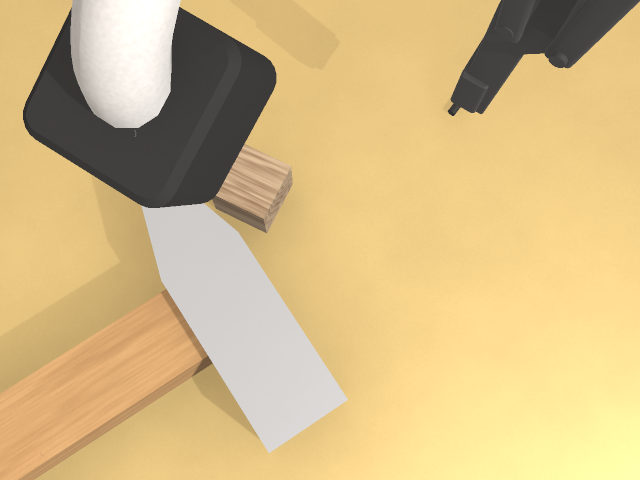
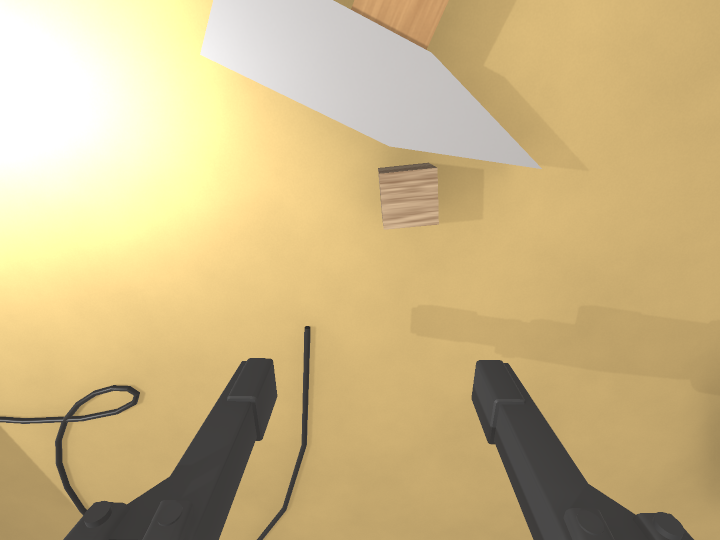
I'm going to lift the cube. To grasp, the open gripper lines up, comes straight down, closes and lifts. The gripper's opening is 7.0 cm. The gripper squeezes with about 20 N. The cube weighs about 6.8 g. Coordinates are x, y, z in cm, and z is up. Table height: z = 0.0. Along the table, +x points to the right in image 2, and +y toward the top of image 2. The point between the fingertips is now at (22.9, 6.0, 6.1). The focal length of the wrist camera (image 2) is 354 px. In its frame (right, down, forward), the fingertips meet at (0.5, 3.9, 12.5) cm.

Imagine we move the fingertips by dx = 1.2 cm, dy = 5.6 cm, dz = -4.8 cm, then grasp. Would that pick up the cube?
Yes
